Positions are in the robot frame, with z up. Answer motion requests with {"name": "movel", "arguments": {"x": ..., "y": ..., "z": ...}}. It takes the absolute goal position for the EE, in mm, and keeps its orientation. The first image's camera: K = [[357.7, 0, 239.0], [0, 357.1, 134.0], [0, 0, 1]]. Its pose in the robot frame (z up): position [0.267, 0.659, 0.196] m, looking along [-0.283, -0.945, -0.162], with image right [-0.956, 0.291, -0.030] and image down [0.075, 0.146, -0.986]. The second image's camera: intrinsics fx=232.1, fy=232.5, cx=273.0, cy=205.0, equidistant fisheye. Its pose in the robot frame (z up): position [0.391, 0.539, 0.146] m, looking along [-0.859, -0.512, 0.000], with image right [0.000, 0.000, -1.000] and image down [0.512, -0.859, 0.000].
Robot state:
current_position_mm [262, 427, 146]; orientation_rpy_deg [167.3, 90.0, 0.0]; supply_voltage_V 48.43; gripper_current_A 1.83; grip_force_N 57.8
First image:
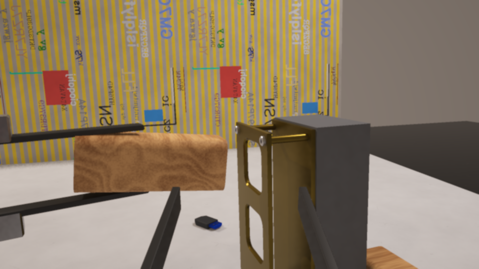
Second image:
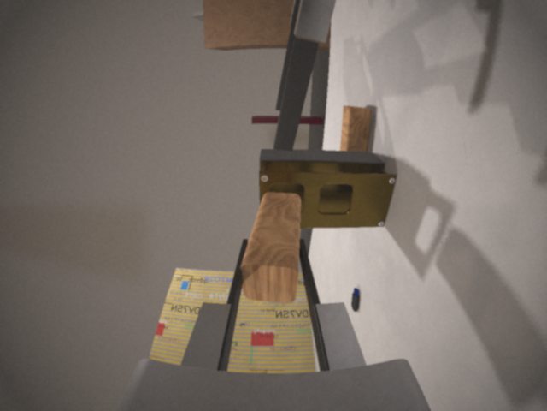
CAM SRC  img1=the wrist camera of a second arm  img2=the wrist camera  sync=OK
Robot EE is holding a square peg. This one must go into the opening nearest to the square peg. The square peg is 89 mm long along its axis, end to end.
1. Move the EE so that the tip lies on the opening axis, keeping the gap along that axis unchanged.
{"name": "movel", "arguments": {"x": 262, "y": 424, "z": 140}}
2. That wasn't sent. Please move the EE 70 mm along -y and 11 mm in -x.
{"name": "movel", "arguments": {"x": 251, "y": 357, "z": 146}}
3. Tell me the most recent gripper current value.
1.83 A
